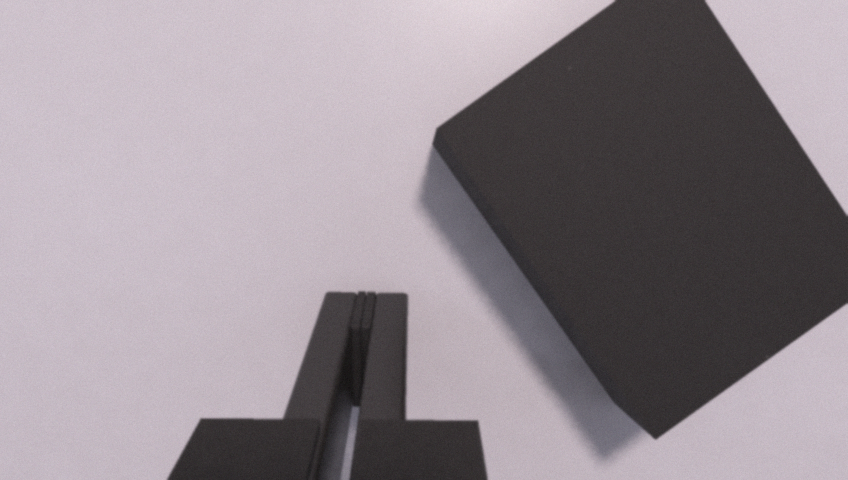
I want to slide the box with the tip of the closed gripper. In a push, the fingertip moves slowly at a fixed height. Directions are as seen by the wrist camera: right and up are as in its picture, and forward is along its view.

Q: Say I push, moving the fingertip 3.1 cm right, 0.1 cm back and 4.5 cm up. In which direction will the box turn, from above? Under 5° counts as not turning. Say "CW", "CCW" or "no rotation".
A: CW

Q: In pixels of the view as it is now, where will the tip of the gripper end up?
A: (493, 145)

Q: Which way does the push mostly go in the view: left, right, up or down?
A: up

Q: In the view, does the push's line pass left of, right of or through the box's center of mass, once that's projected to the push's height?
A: Left of it
